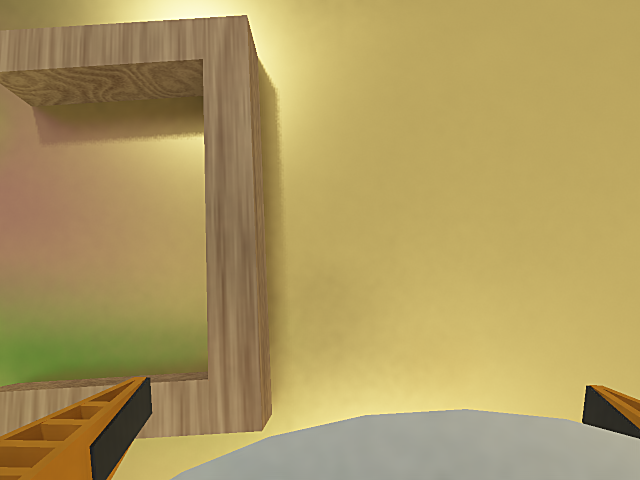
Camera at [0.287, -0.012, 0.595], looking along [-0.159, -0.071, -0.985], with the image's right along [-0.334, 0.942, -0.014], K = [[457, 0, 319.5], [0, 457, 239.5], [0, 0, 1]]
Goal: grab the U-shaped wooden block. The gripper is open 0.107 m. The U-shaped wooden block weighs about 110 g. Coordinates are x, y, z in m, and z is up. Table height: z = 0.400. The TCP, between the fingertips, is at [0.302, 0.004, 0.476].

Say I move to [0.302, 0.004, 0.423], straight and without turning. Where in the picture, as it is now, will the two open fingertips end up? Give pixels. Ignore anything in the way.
[206, 371] and [502, 377]

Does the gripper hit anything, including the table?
Yes
